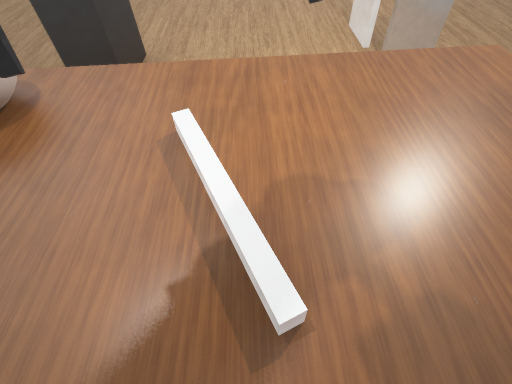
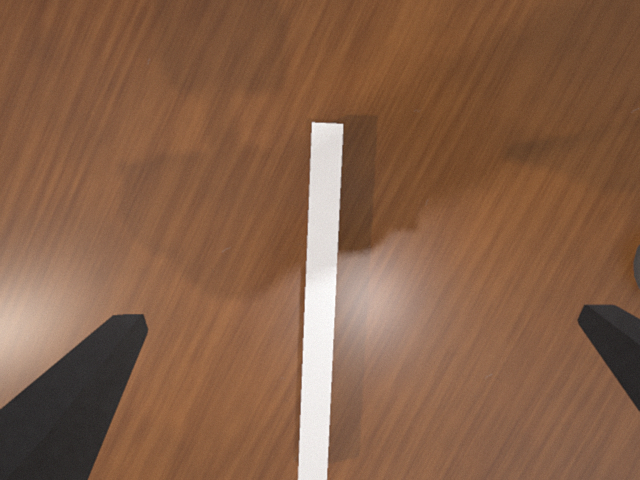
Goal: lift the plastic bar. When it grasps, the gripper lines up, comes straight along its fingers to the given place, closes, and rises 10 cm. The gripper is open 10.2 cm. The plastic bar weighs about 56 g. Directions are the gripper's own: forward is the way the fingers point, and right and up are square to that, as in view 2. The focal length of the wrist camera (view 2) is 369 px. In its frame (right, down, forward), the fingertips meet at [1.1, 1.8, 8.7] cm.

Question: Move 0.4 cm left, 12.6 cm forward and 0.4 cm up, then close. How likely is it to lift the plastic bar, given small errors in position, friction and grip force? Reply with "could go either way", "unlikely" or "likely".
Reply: could go either way
